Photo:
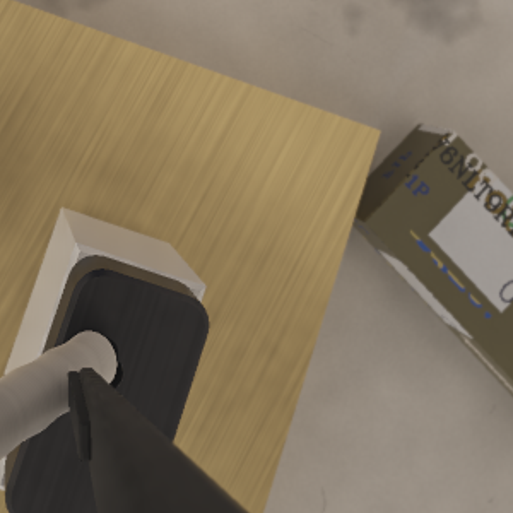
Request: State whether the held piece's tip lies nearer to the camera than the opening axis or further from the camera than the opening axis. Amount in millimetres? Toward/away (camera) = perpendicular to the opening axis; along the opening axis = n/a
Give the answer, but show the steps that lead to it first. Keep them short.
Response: Tip at (108, 349), opening at (106, 373)
Gap along the axis ≈ 3.3 mm
Pushed straight in, it lands at (105, 343)
Its miss has a component of 28.8 px nearer to the camera
Scale that way ≈ 6.36 px/mm
Offset = 28.8 / 6.36 = 4.5 mm
So: nearer, 4.5 mm
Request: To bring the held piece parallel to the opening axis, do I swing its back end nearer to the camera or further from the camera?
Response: further
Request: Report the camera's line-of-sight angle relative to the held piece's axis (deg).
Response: 30 degrees
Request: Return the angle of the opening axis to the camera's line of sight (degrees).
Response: 20 degrees
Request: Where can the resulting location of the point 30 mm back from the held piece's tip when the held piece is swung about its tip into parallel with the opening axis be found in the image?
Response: (136, 426)
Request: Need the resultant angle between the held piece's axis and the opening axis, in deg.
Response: 32 degrees
